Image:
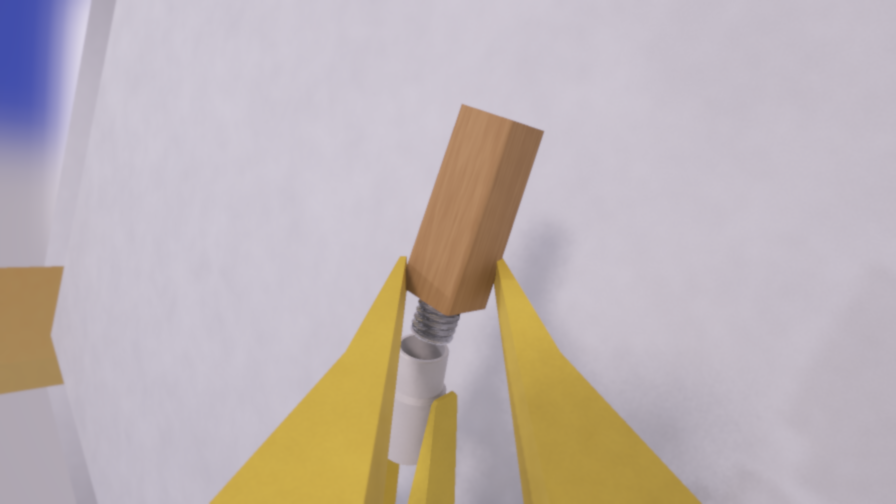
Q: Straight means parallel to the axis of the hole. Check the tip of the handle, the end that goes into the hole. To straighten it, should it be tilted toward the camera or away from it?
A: Away from it
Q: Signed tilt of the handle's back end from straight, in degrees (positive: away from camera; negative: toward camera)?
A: +6°
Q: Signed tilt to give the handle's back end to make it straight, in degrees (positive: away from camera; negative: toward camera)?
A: -6°
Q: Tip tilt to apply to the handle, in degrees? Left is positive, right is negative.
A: -9°
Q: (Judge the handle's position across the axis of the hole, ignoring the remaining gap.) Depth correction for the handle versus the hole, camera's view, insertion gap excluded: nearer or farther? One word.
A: farther
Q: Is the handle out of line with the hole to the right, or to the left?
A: right
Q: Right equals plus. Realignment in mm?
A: -2.1 mm
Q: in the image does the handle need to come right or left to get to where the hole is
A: left
